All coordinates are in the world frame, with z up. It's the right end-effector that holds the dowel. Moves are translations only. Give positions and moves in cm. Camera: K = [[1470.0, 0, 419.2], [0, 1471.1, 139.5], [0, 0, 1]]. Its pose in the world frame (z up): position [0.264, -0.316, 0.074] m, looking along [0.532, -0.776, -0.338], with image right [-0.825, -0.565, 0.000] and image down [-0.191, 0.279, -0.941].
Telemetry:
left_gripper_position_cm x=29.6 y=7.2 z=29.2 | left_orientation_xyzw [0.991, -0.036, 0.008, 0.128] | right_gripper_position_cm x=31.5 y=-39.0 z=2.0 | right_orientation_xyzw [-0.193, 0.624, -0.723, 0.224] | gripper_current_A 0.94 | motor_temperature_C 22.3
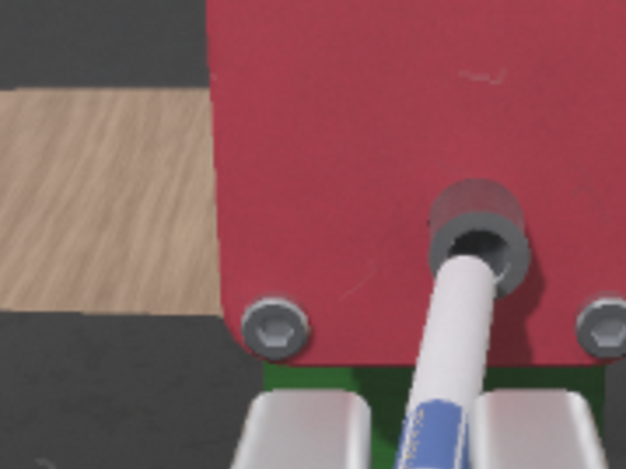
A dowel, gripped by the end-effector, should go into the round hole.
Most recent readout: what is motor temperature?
22.3 C

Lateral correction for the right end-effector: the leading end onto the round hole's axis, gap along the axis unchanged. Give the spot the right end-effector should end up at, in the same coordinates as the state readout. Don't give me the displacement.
x=31.4 y=-39.1 z=1.9
